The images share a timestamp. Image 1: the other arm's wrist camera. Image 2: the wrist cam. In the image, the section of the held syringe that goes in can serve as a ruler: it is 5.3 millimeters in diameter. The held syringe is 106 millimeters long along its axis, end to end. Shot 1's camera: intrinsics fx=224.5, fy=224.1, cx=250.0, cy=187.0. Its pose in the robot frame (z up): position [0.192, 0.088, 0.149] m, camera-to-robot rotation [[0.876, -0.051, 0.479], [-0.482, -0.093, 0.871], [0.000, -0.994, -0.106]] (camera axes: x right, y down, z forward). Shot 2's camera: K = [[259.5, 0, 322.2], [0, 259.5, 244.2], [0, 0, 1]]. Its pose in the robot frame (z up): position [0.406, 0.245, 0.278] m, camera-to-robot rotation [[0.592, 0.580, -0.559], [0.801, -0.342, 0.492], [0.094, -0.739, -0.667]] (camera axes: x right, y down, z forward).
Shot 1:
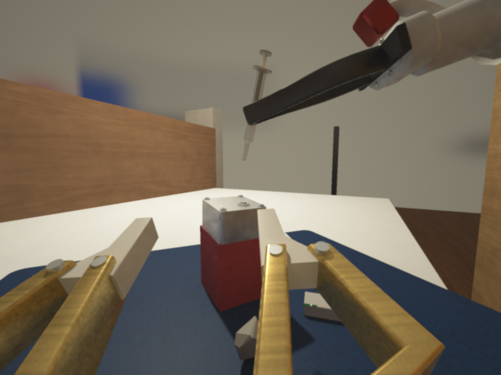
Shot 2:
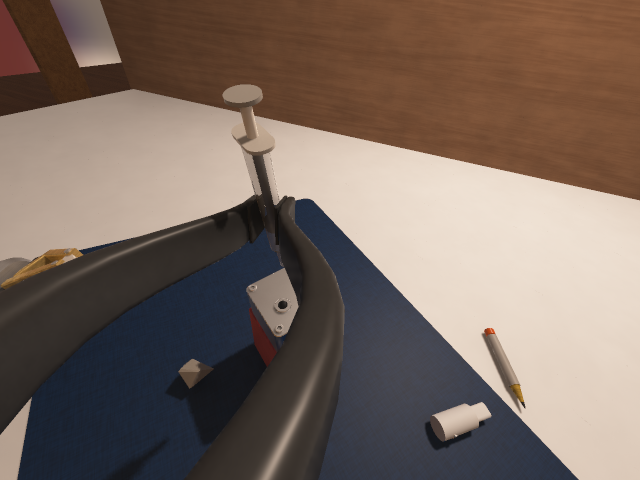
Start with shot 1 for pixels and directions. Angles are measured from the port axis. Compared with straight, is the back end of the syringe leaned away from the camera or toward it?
Toward the camera
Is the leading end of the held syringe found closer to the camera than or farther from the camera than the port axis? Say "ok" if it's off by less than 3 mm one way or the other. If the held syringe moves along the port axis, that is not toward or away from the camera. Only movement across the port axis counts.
farther
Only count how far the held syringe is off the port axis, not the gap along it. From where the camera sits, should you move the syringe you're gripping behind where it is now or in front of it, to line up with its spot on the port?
In front
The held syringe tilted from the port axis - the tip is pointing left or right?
left
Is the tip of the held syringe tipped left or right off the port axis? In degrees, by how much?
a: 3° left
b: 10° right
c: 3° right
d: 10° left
d
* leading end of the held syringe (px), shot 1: (243, 160)
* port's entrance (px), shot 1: (243, 203)
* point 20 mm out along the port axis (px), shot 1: (244, 185)
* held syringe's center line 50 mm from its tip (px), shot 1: (253, 112)
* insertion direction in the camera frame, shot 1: [-0.04, 0.98, 0.17]
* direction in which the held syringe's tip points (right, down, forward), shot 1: [-0.20, 0.95, 0.23]
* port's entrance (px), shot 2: (282, 304)
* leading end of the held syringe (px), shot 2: (283, 263)
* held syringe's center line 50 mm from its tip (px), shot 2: (271, 211)
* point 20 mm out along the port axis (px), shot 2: (280, 289)
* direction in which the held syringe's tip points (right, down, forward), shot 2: [0.00, 0.58, 0.82]
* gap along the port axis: 46.5 mm
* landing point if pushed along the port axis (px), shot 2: (287, 302)
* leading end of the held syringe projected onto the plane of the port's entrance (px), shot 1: (242, 202)
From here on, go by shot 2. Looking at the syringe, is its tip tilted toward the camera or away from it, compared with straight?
away
